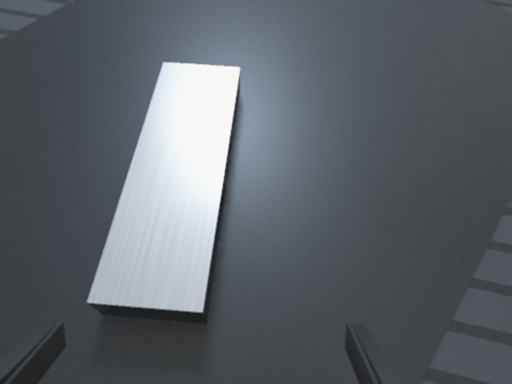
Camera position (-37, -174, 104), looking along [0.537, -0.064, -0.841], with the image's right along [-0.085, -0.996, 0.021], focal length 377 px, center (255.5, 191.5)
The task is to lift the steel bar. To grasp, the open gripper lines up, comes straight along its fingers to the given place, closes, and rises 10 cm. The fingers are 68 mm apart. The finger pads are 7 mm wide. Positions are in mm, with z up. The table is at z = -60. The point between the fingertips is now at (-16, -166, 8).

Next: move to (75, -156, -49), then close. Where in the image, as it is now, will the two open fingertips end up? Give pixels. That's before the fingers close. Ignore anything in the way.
(124, 169) and (262, 171)

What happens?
It's held firmly, and lifts cleanly.

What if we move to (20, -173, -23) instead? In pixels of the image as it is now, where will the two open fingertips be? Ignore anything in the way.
(137, 248) and (325, 250)

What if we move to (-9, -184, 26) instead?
(123, 272) and (439, 275)
